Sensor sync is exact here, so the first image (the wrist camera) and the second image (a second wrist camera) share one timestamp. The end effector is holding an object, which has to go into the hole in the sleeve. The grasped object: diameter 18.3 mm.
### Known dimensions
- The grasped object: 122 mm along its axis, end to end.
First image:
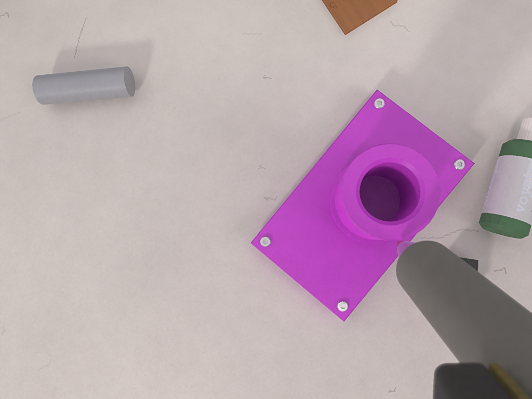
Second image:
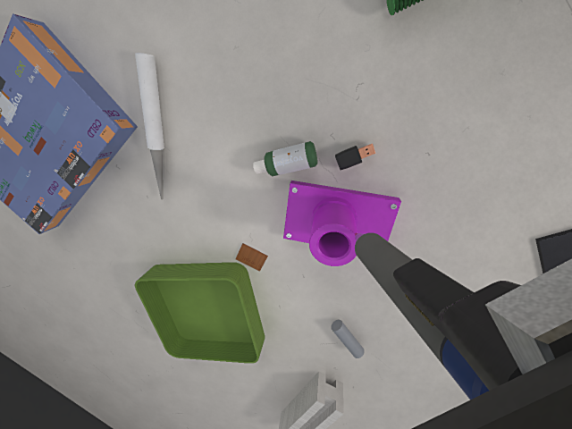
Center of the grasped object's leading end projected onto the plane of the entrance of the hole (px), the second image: [356, 232]
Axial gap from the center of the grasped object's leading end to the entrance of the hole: 1.9 mm
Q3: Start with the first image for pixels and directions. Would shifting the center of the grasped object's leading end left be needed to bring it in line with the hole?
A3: Yes
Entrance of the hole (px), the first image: [390, 191]
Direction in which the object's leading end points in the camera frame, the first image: [0.00, -0.20, 0.98]
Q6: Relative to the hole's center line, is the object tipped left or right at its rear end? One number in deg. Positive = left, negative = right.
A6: -5
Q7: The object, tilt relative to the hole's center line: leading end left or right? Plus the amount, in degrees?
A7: 5 degrees left
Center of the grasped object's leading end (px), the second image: [356, 234]
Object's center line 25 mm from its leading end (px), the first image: [421, 264]
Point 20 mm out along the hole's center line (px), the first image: [400, 185]
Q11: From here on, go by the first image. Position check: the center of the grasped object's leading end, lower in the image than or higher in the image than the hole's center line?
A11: Lower
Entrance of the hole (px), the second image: [333, 246]
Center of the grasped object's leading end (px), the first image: [399, 242]
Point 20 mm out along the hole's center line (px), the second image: [333, 261]
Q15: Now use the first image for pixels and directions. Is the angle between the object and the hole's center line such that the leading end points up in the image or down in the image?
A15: Up
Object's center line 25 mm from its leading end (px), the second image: [367, 245]
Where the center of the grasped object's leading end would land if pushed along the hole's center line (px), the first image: [398, 242]
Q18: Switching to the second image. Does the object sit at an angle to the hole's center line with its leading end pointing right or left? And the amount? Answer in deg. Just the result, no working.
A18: 12 degrees left
